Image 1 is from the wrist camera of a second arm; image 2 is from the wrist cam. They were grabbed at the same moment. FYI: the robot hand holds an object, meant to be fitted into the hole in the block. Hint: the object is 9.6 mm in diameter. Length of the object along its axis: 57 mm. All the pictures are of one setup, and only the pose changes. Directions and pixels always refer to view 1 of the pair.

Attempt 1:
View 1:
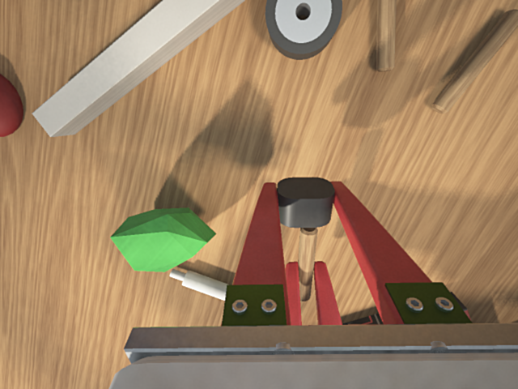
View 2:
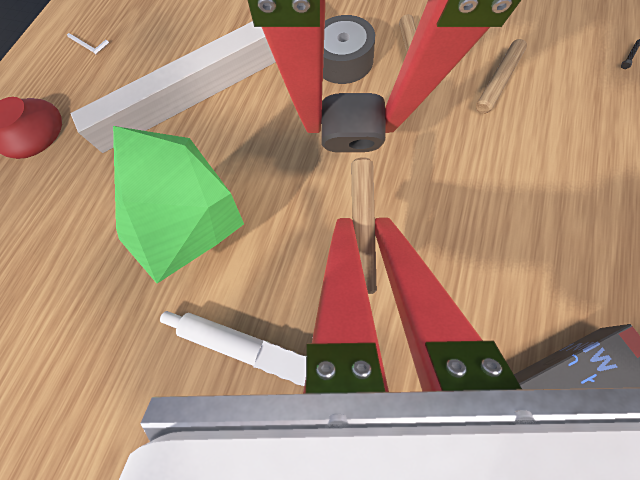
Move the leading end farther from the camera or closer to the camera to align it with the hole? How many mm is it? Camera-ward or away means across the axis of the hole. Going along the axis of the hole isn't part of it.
closer, 0.1 mm
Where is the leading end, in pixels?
[309, 227]
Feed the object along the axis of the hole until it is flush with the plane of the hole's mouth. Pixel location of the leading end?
[310, 217]
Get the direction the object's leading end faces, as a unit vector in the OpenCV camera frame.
[-0.03, -0.85, -0.53]
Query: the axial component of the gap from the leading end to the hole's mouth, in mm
7.0 mm

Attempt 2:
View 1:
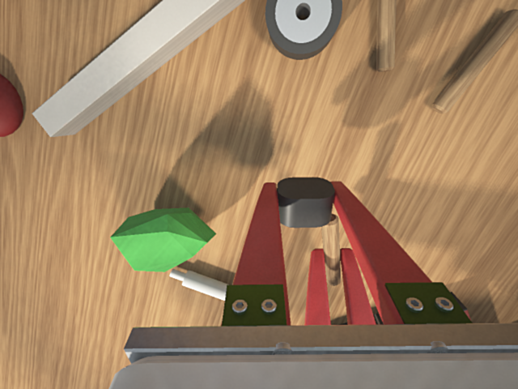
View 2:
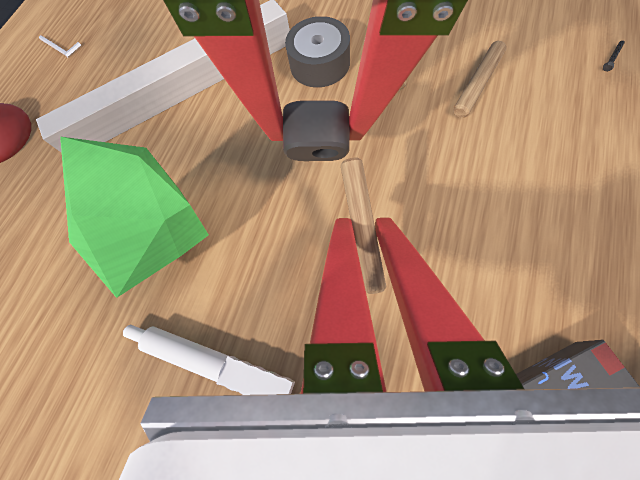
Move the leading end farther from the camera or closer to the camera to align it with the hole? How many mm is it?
closer, 5.1 mm
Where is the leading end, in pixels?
[329, 217]
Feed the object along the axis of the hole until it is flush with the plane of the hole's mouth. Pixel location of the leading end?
[329, 214]
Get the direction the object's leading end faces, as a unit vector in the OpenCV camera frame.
[-0.20, -0.78, -0.59]
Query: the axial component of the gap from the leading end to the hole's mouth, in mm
2.0 mm
